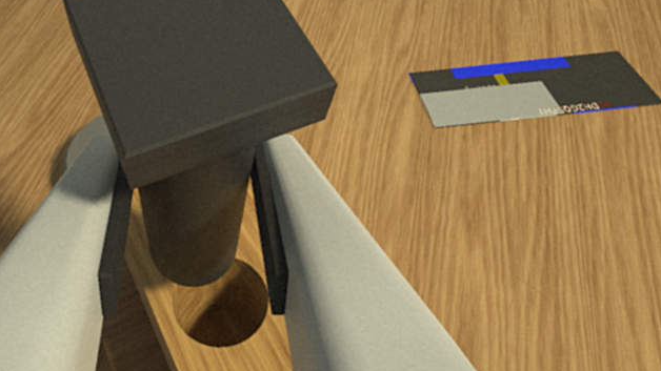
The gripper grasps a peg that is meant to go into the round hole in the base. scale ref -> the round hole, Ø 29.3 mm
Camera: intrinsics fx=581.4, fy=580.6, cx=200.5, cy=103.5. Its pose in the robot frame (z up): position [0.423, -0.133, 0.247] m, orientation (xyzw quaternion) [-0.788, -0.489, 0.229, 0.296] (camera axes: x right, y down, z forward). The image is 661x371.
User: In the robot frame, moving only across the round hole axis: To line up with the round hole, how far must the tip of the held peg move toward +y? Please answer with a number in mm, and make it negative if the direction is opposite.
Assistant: +4
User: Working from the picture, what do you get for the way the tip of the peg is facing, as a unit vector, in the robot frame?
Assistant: [-0.20, 0.01, -0.98]
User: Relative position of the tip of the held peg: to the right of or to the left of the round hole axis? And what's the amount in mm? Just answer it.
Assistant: Left, 6 mm
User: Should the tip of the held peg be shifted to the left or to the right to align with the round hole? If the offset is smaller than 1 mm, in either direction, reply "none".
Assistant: Right
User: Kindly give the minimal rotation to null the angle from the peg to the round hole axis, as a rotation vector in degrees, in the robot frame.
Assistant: [0, -12, 0]
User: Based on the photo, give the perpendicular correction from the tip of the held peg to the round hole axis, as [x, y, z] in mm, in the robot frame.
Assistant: [6.7, 3.7, 0.0]
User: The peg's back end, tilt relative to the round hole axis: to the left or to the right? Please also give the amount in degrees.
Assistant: Right, 3°
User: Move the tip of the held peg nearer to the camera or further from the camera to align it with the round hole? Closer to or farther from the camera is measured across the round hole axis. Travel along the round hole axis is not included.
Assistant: Nearer
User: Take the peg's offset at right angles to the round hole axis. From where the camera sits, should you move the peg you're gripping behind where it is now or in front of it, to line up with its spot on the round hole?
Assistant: In front
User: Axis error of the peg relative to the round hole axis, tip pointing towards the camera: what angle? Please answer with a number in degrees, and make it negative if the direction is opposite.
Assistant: -11
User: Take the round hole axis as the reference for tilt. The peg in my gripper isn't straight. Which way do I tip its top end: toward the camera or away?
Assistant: Away from the camera.
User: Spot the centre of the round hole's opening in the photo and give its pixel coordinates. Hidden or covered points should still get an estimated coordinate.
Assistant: (220,299)
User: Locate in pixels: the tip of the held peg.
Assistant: (193,242)
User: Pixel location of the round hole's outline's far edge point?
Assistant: (214,256)
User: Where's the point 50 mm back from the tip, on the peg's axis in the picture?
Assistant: (192,159)
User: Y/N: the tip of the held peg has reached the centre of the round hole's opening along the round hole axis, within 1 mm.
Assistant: No
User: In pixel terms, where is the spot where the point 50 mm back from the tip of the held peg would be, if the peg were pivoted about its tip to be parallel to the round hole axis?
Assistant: (174,123)
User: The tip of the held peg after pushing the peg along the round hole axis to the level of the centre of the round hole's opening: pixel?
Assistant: (199,285)
